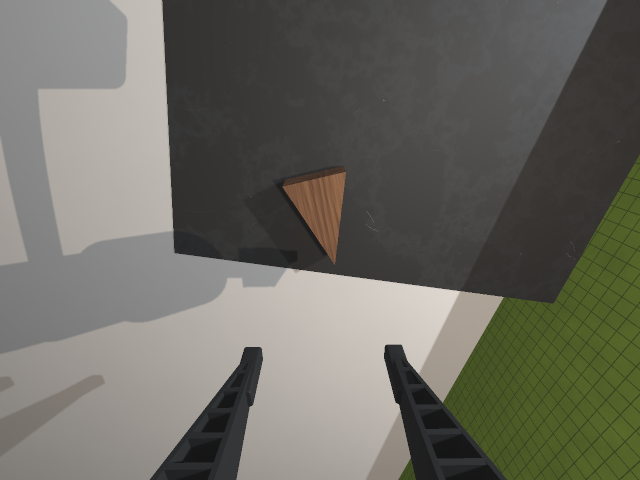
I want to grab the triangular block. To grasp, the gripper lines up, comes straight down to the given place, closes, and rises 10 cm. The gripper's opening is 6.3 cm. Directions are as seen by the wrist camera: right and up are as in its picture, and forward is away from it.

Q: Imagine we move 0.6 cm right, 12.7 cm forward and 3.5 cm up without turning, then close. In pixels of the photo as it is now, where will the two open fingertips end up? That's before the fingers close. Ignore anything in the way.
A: [294, 264] and [361, 263]

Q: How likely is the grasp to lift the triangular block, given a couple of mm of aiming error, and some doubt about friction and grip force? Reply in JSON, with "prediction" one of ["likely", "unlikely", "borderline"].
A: {"prediction": "unlikely"}

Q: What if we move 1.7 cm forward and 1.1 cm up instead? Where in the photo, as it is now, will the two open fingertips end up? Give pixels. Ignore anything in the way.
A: [268, 322] and [377, 320]

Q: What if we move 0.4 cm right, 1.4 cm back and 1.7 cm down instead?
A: [265, 401] and [399, 399]
